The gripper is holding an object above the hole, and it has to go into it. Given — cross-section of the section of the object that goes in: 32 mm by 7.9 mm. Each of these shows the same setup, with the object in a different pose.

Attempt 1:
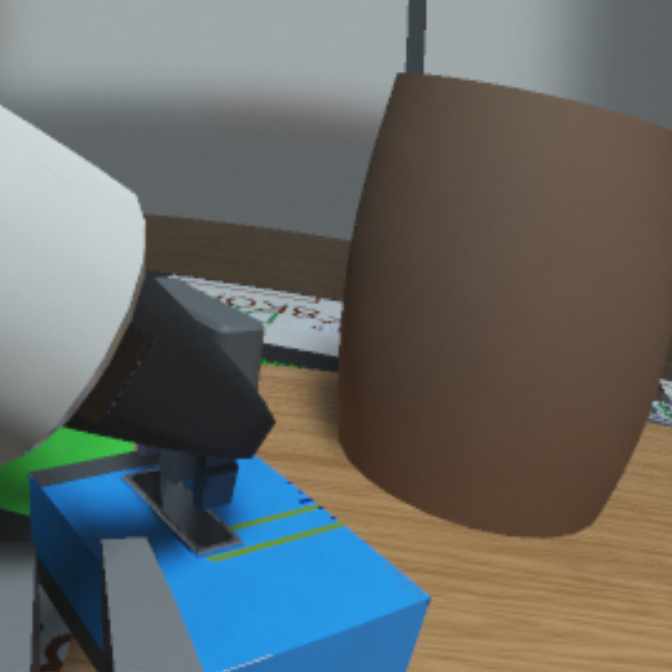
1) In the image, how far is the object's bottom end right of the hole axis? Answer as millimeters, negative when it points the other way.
0
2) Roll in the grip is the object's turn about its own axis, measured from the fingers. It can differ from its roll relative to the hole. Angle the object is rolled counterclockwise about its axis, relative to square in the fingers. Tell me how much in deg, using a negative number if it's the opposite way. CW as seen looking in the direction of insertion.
1
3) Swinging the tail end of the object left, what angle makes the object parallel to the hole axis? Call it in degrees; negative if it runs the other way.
1
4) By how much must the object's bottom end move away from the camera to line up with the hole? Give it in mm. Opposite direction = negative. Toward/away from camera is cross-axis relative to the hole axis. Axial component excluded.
0
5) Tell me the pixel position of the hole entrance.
(179, 505)

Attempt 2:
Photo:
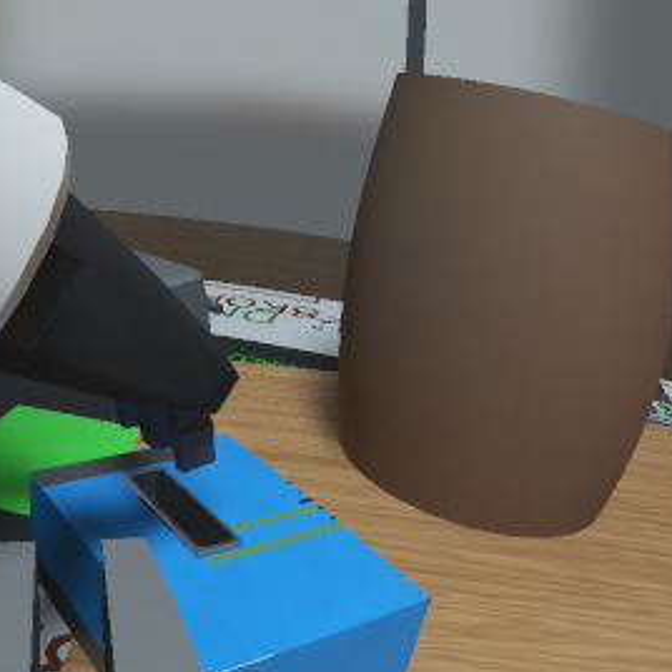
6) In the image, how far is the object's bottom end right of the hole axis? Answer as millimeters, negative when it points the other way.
-4
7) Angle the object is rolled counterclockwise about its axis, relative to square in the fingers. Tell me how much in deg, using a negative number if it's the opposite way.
0
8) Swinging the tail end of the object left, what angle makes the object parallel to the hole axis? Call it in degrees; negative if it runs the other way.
-11
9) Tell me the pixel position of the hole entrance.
(179, 505)
